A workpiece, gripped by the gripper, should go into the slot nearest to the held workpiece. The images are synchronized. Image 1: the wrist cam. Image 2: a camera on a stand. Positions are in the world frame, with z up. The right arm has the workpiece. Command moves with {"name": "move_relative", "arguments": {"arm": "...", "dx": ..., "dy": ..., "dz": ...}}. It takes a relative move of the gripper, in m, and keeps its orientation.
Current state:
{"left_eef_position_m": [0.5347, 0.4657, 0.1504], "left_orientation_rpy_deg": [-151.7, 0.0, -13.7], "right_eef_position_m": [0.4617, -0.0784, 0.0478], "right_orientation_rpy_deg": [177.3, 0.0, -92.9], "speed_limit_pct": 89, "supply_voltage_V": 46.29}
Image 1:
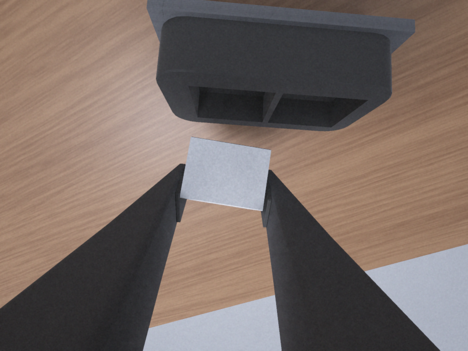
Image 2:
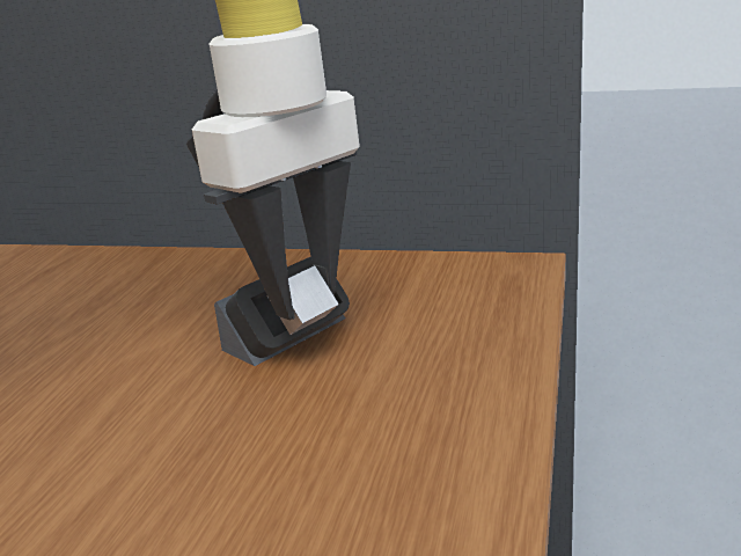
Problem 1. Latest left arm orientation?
[-151.7, 0.0, -13.7]
